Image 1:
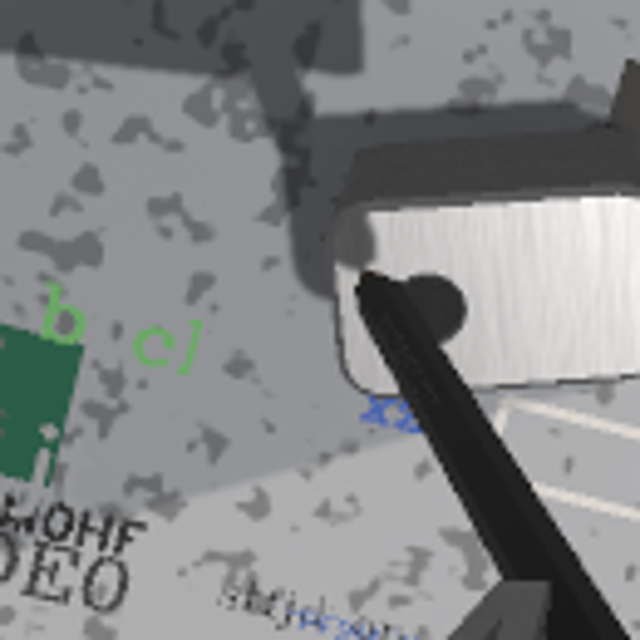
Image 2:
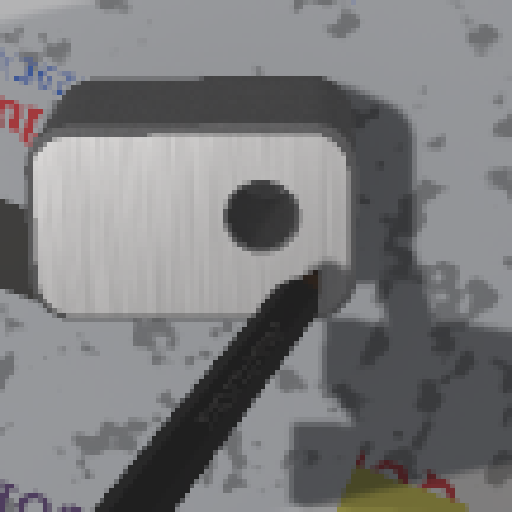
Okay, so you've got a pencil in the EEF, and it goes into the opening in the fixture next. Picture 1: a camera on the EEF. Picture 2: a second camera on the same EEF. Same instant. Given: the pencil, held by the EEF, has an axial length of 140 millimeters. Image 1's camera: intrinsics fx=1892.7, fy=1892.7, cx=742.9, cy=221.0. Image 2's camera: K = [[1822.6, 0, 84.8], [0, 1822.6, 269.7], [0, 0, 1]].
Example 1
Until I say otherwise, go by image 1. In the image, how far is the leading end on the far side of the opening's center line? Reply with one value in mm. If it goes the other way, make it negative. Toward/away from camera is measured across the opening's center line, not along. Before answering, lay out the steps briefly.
Image 1: leading end at (363, 271), opening at (427, 310)
Image 2: leading end at (318, 271), opening at (261, 217)
Let g be the gap along the axis, d the offset away from image 1's camera, and s the offset to the right in image 1
s ≈ -10.1 mm
In image 1 it looks -4.1 mm out along the axis: 0.33 g + 0.94 d + 0.05 s = -4.1
In image 2 it looks 7.1 mm out along the axis: 0.28 g - 0.95 d - 0.17 s = 7.1
Solving: g = 2.9 mm, d = -4.8 mm
=> -4.8
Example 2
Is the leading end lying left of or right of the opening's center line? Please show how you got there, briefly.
Leading end at (363, 271), opening at (427, 310)
Gap along the axis ≈ 3.0 mm
Pushed straight in, it lands at (365, 264)
Its miss has a component of 70.9 px left
Scale that way ≈ 7.01 px/mm
Offset = 70.9 / 7.01 = 10.1 mm
=> Left
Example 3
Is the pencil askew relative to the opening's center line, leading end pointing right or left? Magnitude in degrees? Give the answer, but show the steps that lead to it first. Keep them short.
Leading end at (363, 271)
50 mm back along its center line: (429, 382)
If it were straight, that would be at (327, 401)
The difference has a component of 95.9 px right
At about 8.61 px/mm, that's 95.9 / 8.61 = 11.1 mm
Its rear end leans asin(11.1 / 50) = 13° that way, so its leading end points left
=> Left, 13°
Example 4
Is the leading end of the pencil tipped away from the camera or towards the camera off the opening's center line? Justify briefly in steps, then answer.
Leading end at (363, 271)
50 mm back along its center line: (429, 382)
If it were straight, that would be at (327, 401)
The difference has a component of 32.5 px towards the camera
At about 7.95 px/mm, that's 32.5 / 7.95 = 4.1 mm
Its rear end leans asin(4.1 / 50) = 5° that way, so its leading end points away from the camera
=> Away
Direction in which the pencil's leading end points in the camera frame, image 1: [-0.34, -0.24, 0.91]
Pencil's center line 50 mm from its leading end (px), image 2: (221, 398)
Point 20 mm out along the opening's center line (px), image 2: (257, 257)
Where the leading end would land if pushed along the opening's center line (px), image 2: (318, 265)
